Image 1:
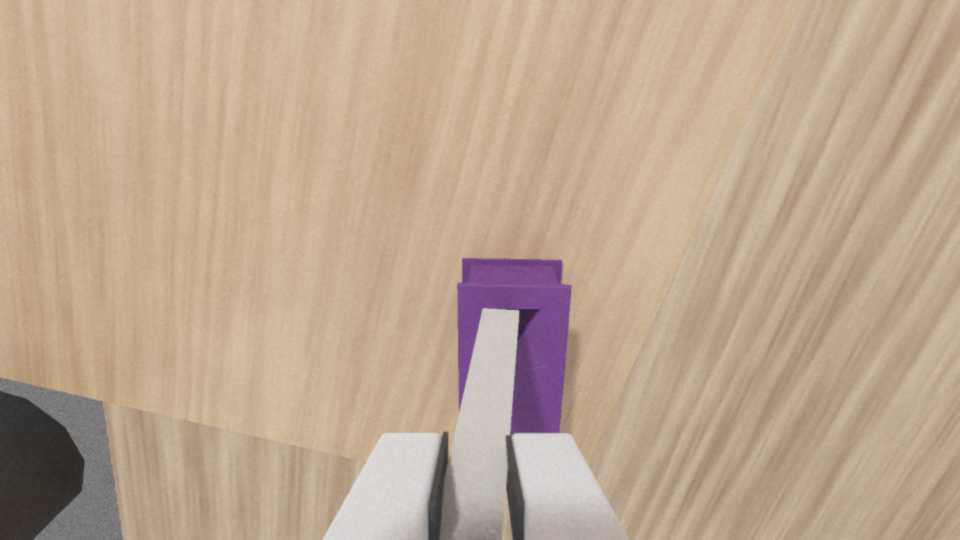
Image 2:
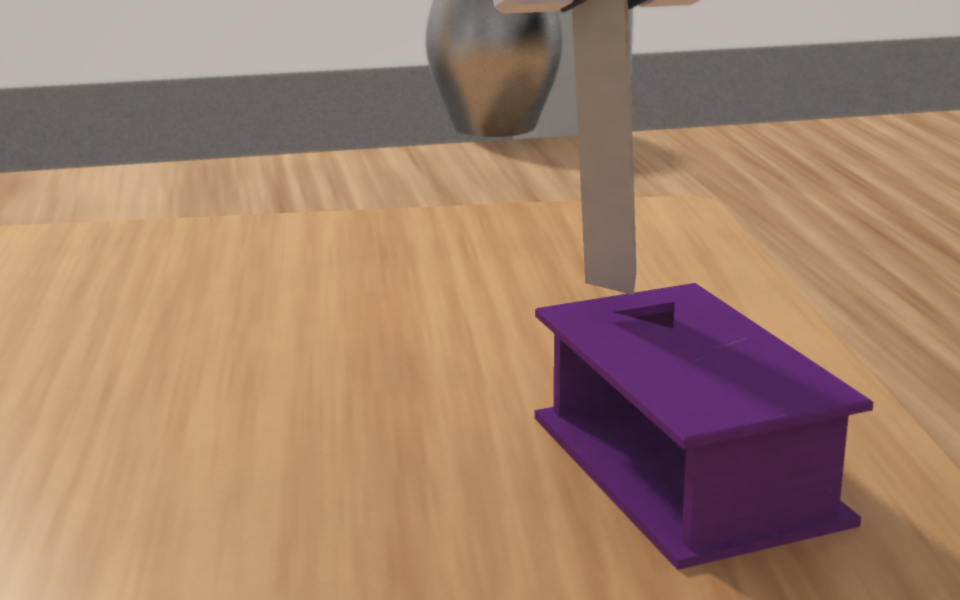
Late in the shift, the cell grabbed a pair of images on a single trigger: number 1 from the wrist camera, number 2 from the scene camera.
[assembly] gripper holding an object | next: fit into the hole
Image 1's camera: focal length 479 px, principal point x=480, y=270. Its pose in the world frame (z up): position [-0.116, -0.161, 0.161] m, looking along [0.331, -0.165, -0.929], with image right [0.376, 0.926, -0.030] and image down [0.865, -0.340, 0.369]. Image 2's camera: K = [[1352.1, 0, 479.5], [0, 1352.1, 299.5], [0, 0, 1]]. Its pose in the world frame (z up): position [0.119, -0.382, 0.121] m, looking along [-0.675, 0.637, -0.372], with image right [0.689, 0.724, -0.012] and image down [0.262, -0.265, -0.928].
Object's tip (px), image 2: x=618, y=283
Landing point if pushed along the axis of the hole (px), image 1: x=500, y=309
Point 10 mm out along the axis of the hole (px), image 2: x=655, y=268
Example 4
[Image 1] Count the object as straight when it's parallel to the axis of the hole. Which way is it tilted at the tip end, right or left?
right
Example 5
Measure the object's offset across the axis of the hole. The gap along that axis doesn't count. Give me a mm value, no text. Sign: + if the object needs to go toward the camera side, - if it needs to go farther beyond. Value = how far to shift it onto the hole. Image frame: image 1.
-4
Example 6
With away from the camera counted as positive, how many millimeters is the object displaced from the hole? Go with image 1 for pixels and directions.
-4 mm
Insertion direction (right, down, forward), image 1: [0.03, -0.37, 0.93]
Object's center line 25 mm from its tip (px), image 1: x=494, y=362
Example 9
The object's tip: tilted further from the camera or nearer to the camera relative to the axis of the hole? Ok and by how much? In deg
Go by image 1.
1° nearer
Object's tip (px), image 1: x=500, y=318
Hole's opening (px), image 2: x=653, y=313
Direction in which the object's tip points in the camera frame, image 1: [0.11, -0.39, 0.91]
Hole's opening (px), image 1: x=518, y=319
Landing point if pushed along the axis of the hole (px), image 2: x=617, y=312
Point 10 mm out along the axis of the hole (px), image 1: x=520, y=334
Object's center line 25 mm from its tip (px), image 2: x=614, y=166
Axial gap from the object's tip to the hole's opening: 6 mm
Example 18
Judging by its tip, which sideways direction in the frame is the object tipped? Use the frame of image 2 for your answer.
Right
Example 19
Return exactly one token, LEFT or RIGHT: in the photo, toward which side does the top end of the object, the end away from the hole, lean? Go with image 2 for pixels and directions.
LEFT
